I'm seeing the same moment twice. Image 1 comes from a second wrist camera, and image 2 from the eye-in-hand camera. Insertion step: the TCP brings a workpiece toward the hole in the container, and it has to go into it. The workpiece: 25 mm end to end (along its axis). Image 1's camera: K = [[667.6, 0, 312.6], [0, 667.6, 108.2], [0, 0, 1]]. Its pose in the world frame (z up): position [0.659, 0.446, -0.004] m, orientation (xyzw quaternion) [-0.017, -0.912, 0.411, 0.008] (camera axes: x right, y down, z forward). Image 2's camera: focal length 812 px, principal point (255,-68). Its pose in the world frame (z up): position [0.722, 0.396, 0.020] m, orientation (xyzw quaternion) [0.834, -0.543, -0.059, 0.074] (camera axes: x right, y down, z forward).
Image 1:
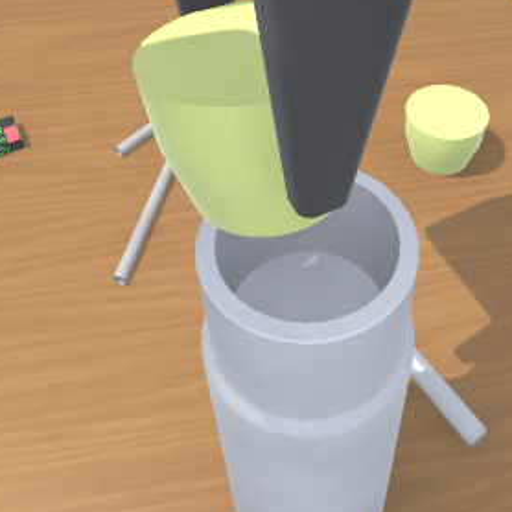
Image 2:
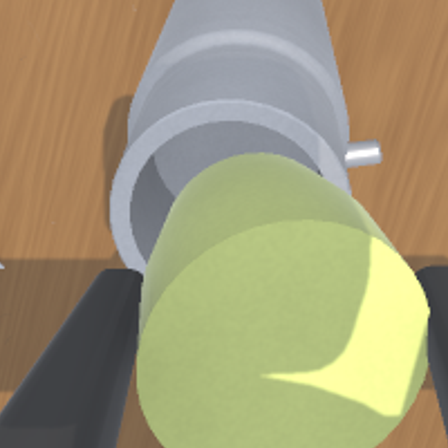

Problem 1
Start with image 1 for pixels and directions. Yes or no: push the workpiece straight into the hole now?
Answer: No. Swing the workpiece's tail end 4° to the right and 10° nearer to the camera, pivoting on its leading end. Shift the workpiece 6 mm to the right and 1 mm nearer to the camera. Then push it straight in.
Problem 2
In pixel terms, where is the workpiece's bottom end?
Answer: (271,184)
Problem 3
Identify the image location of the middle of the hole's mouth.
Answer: (307,239)
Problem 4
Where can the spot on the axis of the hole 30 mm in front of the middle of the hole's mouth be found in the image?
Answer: (306,109)
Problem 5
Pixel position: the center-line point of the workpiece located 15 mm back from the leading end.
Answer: (260,104)
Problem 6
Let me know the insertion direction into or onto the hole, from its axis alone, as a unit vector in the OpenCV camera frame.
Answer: [0.00, 0.75, 0.66]
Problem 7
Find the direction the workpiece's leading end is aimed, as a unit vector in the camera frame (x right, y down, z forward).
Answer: [0.08, 0.85, 0.52]
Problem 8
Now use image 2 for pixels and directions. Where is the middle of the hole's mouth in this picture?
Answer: (230,215)
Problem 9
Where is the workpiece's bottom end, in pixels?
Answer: (251,234)
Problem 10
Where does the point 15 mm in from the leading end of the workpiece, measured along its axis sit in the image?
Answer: (271,301)
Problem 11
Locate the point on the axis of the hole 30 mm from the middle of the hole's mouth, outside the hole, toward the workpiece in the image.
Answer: (219,347)
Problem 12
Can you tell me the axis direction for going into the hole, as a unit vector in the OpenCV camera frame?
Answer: [0.02, -0.19, 0.98]
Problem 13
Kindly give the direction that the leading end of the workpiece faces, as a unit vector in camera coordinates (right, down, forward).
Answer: [-0.17, -0.19, 0.97]
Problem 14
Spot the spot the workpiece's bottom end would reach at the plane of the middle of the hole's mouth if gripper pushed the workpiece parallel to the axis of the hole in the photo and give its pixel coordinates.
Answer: (253,188)
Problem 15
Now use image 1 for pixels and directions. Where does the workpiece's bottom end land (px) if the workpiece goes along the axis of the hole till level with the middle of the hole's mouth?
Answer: (274,234)
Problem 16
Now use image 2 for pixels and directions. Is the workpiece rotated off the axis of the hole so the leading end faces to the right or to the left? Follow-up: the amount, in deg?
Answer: 11° left
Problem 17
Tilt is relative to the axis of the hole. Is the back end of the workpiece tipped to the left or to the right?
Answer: right
